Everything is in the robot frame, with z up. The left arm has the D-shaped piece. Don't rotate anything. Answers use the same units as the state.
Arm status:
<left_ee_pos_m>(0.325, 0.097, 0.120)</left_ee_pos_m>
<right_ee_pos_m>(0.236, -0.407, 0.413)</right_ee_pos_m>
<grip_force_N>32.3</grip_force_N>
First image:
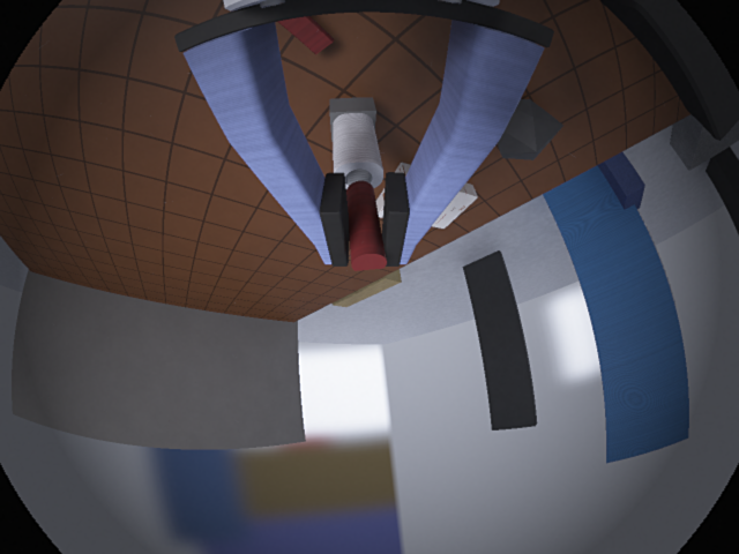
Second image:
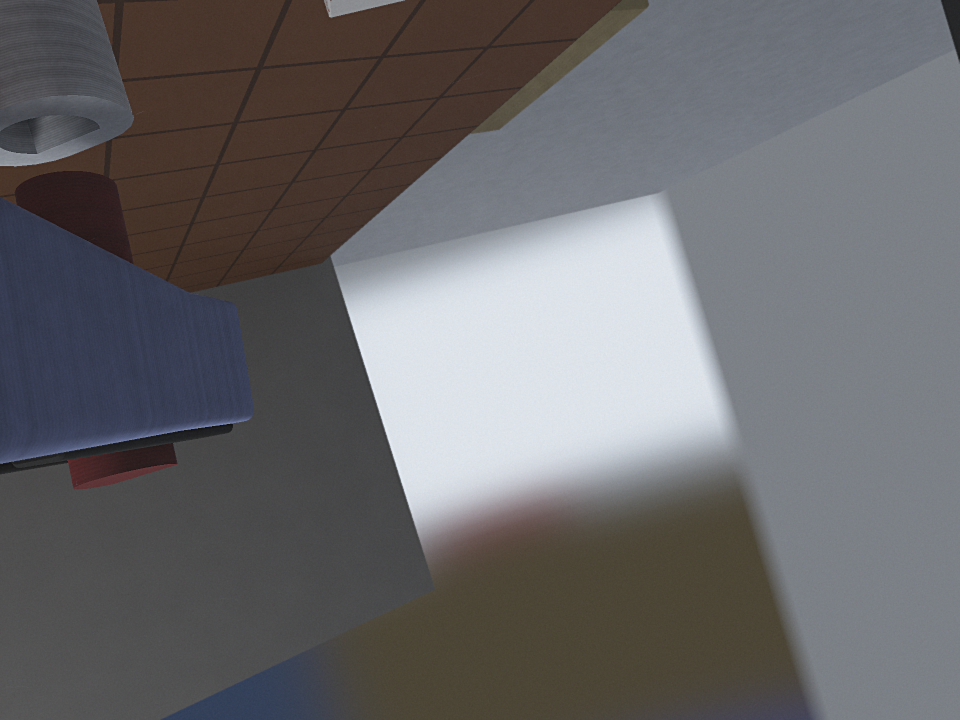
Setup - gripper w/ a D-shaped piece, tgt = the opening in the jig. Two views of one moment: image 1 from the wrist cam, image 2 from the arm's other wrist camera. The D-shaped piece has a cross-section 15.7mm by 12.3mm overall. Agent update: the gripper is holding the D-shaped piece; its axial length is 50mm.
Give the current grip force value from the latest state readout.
32.3 N
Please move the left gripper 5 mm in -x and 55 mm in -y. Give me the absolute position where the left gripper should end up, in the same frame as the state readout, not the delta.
(0.320, 0.042, 0.120)
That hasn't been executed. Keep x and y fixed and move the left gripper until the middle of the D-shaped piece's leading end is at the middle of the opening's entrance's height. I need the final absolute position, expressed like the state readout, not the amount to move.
(0.325, 0.097, 0.110)
